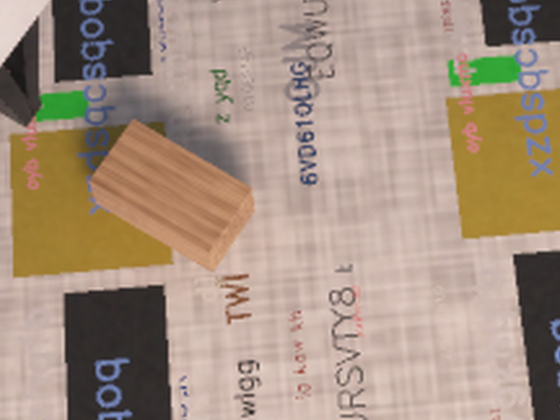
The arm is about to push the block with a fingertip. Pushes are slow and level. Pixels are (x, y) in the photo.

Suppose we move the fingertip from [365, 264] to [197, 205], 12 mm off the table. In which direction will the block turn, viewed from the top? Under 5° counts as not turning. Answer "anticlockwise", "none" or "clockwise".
none
